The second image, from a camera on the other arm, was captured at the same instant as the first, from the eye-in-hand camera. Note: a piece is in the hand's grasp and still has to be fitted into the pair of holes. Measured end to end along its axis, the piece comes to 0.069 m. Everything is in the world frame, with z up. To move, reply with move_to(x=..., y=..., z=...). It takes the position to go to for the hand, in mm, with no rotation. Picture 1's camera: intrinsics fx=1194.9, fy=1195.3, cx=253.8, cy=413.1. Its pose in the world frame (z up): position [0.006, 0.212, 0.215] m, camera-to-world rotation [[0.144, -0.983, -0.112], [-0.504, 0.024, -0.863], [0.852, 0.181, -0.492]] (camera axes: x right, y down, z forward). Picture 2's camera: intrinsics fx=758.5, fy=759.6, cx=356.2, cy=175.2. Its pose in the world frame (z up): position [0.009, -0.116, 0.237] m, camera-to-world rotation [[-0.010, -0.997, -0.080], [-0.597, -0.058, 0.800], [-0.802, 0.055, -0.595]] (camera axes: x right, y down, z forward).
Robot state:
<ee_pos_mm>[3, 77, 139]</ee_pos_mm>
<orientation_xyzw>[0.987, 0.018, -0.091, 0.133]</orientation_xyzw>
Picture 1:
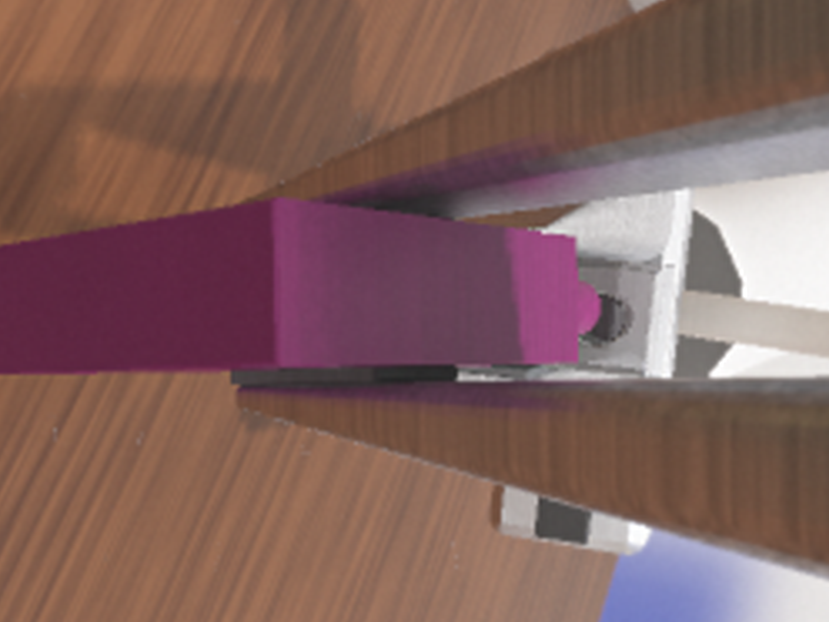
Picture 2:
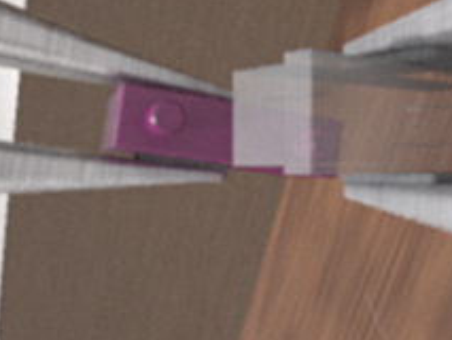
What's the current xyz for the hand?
[3, 77, 139]

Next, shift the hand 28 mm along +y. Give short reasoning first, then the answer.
Now at [3, 77, 139]
Move by [0, 28, 0]
x: 3 + 0 = 3
y: 77 + 28 = 105
z: 139 + 0 = 139
=> move_to(x=3, y=105, z=139)

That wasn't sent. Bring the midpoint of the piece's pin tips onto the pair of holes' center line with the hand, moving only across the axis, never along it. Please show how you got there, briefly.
Now at [3, 77, 139]
Move by [0, 0, -3]
x: 3 + 0 = 3
y: 77 + 0 = 77
z: 139 - 3 = 136
=> move_to(x=3, y=77, z=136)
